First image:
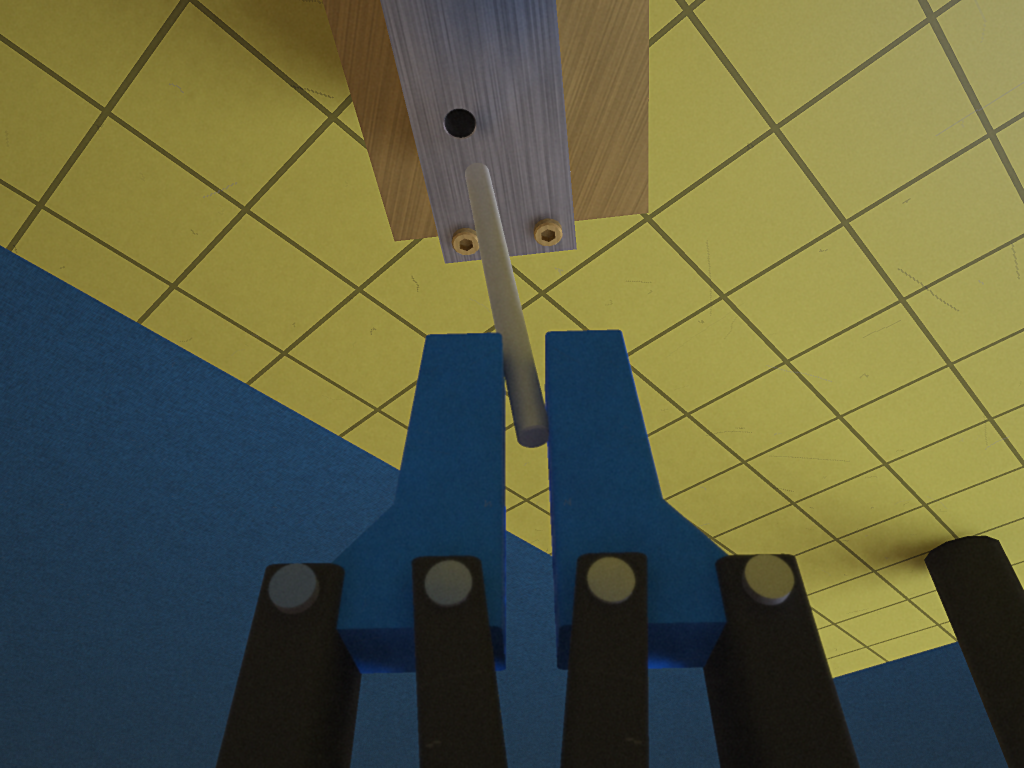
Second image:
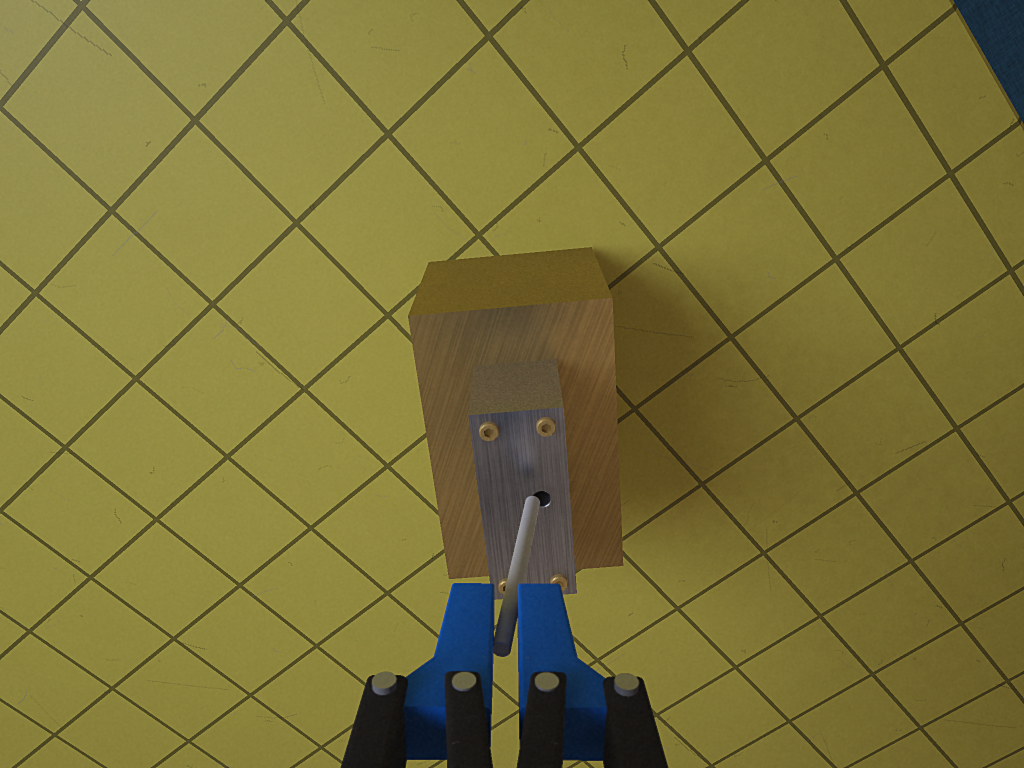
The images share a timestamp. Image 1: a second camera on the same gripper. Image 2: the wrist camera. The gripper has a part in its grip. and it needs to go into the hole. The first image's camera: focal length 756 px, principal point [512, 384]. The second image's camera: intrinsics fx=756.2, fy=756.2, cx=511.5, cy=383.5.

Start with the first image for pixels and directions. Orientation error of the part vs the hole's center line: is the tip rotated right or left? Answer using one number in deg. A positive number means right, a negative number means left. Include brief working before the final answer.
Tip at [476, 172]
50 mm back along its center line: [520, 375]
If it were straight, that would be at [467, 378]
The difference has a component of 53.4 px right
At about 7.56 px/mm, that's 53.4 / 7.56 = 7.1 mm
Its rear end leans asin(7.1 / 50) = 8° that way, so its tip points left
Answer: -8

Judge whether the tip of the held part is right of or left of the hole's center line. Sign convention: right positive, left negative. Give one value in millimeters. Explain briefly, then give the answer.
Tip at [476, 172], hole at [459, 124]
Gap along the axis ≈ 8.7 mm
Pushed straight in, it lands at [478, 147]
Its miss has a component of 19.6 px right
Scale that way ≈ 5.5 px/mm
Offset = 19.6 / 5.5 = 3.6 mm
Answer: 3.6

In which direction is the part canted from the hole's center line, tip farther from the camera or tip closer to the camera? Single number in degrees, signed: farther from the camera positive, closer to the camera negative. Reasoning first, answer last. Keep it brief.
If it were straight, the part would be seen about 32° from end-on
It's seen about 32° from end-on
Its rear end leans 32 - 32 = 0°
Answer: 0

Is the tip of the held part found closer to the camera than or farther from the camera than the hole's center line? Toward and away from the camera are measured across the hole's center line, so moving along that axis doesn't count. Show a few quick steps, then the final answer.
The first image: tip at [476, 172], hole at [459, 124]
The second image: tip at [532, 501], hole at [541, 499]
Let g be the gap along the axis, d the offset away from the first image's camera, and s the offset to the right in the first image
s ≈ 3.6 mm
In the first image it looks 7.8 mm out along the axis: 0.47 g + 0.88 d - 0.02 s = 7.8
In the second image it looks 0.5 mm out along the axis: 0.54 g - 0.82 d - 0.18 s = 0.5
Solving: g = 8.7 mm, d = 4.3 mm
Answer: Farther
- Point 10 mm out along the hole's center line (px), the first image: [457, 153]
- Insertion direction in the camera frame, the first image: [-0.01, -0.73, 0.68]
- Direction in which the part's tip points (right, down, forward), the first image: [-0.15, -0.72, 0.67]
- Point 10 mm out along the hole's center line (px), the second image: [542, 517]
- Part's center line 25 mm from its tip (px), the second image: [521, 552]
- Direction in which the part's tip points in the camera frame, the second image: [0.14, -0.40, 0.91]
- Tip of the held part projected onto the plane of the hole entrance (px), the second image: [532, 486]

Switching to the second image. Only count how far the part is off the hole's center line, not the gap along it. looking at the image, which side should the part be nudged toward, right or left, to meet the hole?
right

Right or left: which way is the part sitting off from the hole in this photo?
left
